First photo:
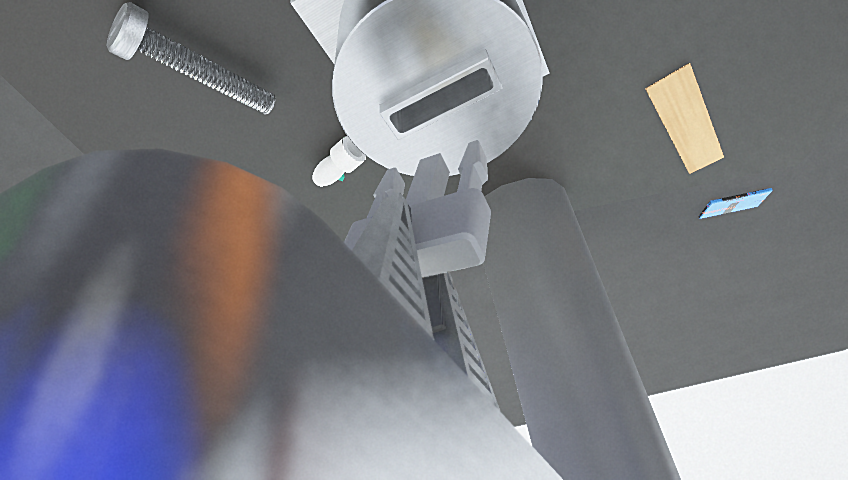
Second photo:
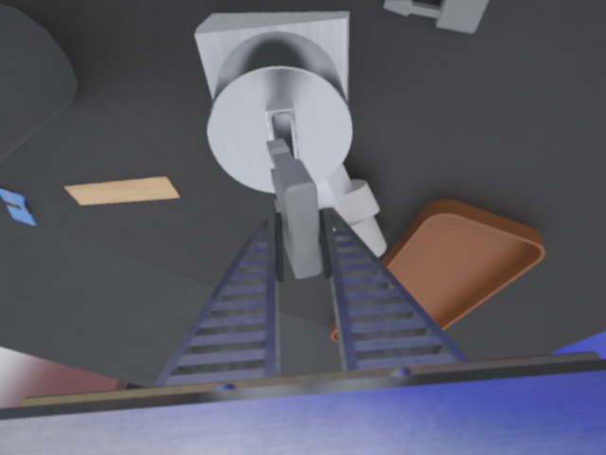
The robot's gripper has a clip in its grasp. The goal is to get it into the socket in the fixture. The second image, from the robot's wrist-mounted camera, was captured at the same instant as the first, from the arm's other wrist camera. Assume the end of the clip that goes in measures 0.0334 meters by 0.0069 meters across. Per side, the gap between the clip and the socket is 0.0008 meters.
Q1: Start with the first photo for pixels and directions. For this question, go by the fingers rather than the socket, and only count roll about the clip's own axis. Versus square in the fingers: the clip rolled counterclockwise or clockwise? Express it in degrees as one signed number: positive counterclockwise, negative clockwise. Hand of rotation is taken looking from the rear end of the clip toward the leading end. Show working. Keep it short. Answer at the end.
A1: Across its leading end, its midline runs from (391, 178) to (482, 149)
Square in the fingers, that would run from (391, 178) to (483, 150)
So it's rolled about 1° counterclockwise
Answer: 1
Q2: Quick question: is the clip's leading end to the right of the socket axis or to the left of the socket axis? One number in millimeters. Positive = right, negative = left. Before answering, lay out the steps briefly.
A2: Leading end at (435, 164), socket at (440, 102)
Gap along the axis ≈ 26.3 mm
Pushed straight in, it lands at (428, 115)
Its miss has a component of 13.7 px left
Scale that way ≈ 3.07 px/mm
Offset = 13.7 / 3.07 = 4.5 mm
Answer: -4.5
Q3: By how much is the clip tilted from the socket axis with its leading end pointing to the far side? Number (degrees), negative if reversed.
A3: 8
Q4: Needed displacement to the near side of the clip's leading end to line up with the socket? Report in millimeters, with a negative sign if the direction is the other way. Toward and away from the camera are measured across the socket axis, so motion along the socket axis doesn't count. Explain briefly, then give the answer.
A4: The first photo: leading end at (435, 164), socket at (440, 102)
The second photo: leading end at (278, 174), socket at (284, 148)
Let g be the gap along the axis, d the offset away from the first photo's camera, and s the offset to the right in the first photo
s ≈ -4.5 mm
In the first photo it looks 17.3 mm out along the axis: 0.53 g + 0.85 d + 0.02 s = 17.3
In the second photo it looks 10.4 mm out along the axis: 0.57 g - 0.22 d + 0.79 s = 10.4
Solving: g = 26.1 mm, d = 4.2 mm
Answer: 4.2
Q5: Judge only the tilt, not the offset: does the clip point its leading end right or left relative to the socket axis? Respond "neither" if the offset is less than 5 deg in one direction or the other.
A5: Right
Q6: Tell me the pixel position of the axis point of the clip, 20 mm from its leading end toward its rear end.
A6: (422, 205)
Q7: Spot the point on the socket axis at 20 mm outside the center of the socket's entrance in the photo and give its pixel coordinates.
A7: (446, 138)
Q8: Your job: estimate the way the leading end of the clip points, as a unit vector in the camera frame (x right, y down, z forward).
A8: [0.19, -0.65, 0.73]
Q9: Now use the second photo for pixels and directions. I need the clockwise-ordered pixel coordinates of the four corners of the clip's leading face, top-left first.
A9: (265, 141), (283, 138), (290, 202), (275, 205)
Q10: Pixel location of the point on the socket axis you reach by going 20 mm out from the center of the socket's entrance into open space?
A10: (285, 174)
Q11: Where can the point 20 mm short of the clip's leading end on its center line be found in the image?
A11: (289, 198)
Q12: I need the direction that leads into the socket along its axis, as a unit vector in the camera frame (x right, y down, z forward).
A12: [-0.06, -0.73, 0.68]
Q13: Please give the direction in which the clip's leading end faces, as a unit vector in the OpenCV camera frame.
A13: [-0.25, -0.57, 0.78]
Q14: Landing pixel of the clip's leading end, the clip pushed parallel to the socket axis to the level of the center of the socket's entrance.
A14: (278, 138)
